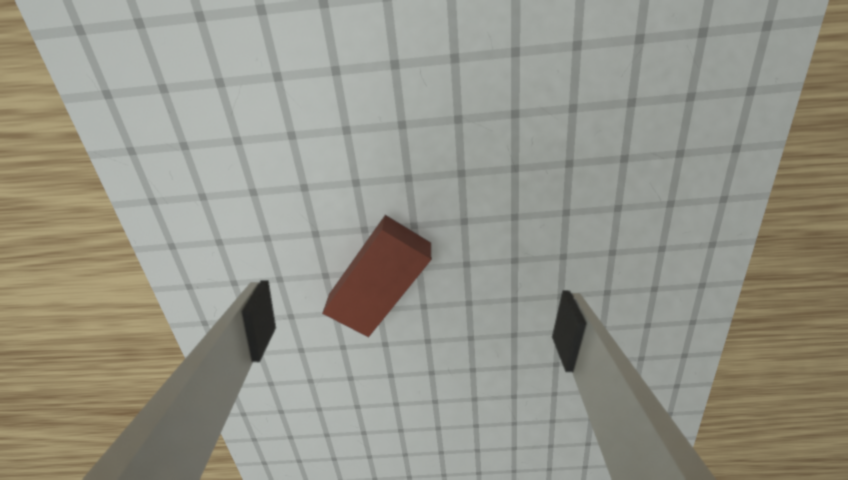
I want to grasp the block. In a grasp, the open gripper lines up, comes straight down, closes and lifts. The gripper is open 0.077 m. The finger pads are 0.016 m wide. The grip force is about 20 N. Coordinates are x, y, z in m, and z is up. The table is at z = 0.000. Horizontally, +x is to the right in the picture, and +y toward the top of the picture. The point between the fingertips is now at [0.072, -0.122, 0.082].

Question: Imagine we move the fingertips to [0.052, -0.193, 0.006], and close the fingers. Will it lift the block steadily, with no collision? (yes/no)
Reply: no
